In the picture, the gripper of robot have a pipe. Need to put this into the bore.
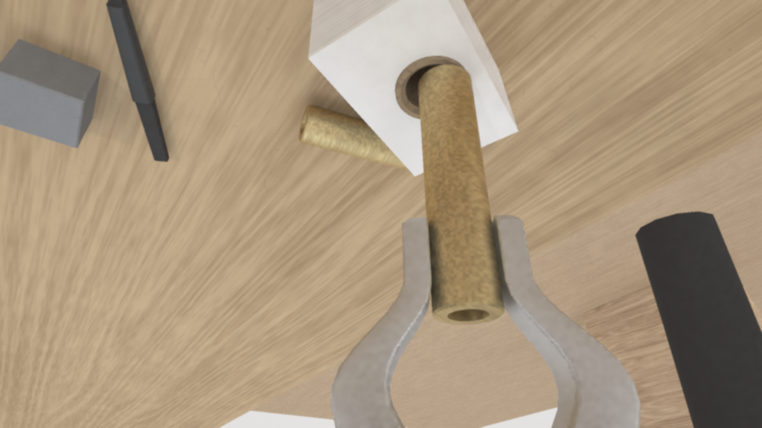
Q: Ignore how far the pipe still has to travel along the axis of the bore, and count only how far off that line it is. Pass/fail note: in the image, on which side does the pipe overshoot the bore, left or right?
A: Right
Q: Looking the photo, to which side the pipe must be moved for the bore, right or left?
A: Left
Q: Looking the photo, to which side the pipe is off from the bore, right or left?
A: Right
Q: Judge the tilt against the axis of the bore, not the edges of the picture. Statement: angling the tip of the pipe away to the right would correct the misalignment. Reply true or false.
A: false
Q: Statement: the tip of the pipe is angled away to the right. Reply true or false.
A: true
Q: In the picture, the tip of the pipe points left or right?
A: right
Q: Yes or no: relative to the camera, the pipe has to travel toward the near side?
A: No
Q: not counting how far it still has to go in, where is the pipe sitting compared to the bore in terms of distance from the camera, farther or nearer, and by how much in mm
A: nearer, 2.4 mm
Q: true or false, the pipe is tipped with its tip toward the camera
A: true
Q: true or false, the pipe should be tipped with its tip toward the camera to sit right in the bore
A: false
